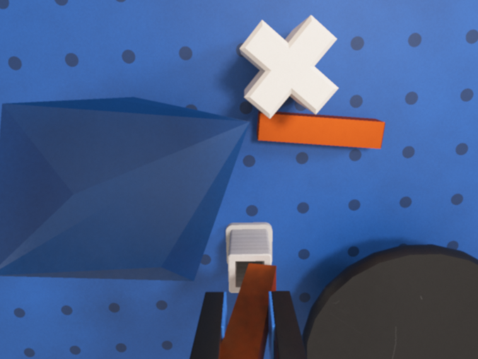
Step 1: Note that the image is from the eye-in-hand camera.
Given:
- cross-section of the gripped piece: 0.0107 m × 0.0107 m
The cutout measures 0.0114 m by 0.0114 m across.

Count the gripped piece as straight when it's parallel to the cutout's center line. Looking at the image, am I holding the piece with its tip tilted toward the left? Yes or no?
No
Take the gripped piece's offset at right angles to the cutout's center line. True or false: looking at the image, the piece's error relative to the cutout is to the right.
True
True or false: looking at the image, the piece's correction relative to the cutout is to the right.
False
